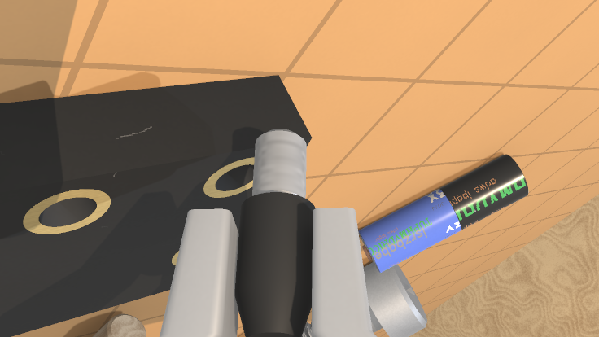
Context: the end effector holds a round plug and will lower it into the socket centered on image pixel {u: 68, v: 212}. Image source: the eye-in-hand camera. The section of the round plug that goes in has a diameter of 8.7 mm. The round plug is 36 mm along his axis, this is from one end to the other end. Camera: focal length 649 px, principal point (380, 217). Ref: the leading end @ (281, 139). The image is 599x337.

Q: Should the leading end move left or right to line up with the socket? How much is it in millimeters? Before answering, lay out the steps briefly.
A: Leading end at (281, 139), socket at (68, 212)
Gap along the axis ≈ 4.2 mm
Pushed straight in, it lands at (271, 119)
Its miss has a component of 223.3 px right
Scale that way ≈ 6.07 px/mm
Offset = 223.3 / 6.07 = 36.8 mm
=> Left, 36.8 mm
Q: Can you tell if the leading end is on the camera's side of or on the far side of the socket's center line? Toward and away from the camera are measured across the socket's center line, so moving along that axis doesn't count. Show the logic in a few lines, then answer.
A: Leading end at (281, 139), socket at (68, 212)
Gap along the axis ≈ 4.2 mm
Pushed straight in, it lands at (271, 119)
Its miss has a component of 12.5 px towards the camera
Scale that way ≈ 2.86 px/mm
Offset = 12.5 / 2.86 = 4.4 mm
=> Camera's side
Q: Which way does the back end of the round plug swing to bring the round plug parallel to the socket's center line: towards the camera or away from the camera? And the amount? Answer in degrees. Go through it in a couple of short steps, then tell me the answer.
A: If it were straight, the round plug would be seen about 63° from end-on
It's seen about 56° from end-on
Its back end leans 63 - 56 = 7° towards the camera, so its leading end points away from the camera
=> Away, 7 degrees
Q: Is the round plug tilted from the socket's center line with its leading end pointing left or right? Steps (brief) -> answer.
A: Leading end at (281, 139)
30 mm back along its center line: (274, 303)
If it were straight, that would be at (359, 290)
The difference has a component of 84.1 px left
At about 6.46 px/mm, that's 84.1 / 6.46 = 13.0 mm
Its back end leans asin(13.0 / 30) = 26° that way, so its leading end points right
=> Right
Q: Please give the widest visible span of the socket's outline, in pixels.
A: 60 px
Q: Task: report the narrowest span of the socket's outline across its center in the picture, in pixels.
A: 26 px
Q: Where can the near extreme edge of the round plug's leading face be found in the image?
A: (280, 128)
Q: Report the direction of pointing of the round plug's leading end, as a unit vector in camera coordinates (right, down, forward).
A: [-0.04, -0.89, 0.46]
